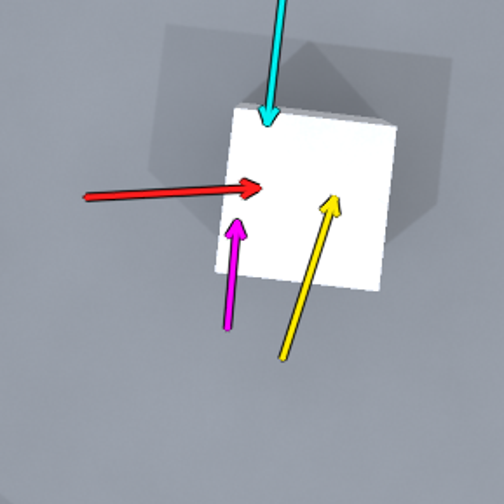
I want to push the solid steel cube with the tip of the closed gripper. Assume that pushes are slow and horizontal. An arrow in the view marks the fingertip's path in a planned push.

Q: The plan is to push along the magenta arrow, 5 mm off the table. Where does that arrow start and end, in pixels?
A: From [227, 328] to [237, 222]

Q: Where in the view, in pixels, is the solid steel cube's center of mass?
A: [304, 189]

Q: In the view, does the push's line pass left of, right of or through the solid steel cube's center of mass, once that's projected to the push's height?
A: Left of it

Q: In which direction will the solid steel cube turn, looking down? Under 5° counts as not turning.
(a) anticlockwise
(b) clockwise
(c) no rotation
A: b
